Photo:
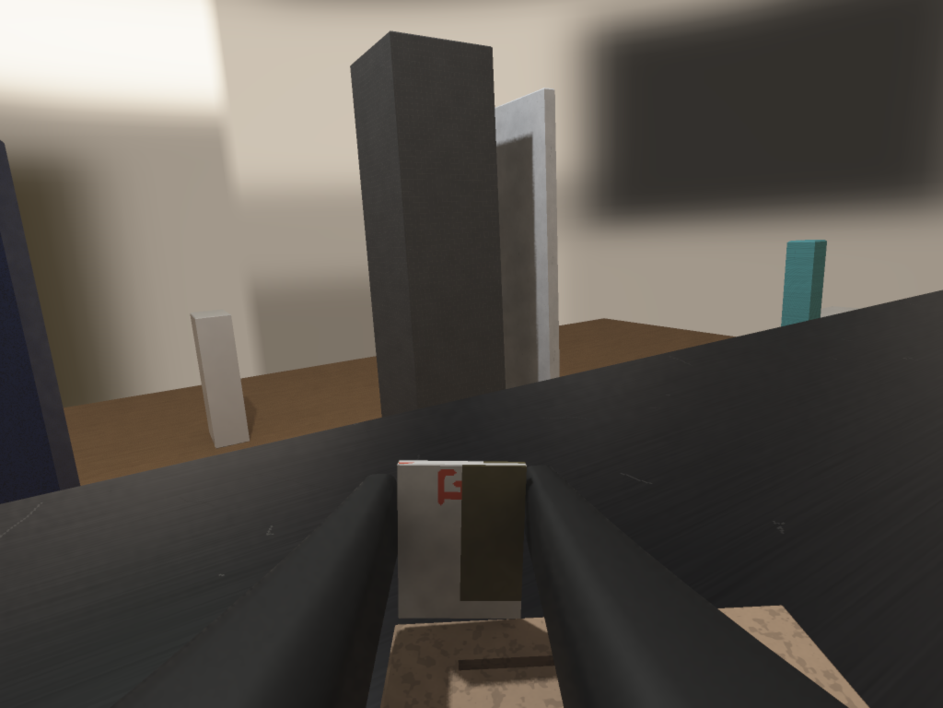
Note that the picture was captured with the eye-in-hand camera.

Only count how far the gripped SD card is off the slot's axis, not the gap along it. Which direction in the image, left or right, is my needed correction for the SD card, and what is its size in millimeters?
Right, 12.0 mm

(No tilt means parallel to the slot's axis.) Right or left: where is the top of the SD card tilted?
right

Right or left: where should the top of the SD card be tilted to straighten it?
left

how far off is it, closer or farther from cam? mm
farther, 10.6 mm

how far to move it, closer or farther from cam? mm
closer, 10.6 mm

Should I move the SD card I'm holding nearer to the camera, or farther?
I should move it nearer.

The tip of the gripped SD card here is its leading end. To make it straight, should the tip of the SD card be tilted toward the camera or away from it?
The tip should be tilted 2° away from the camera.
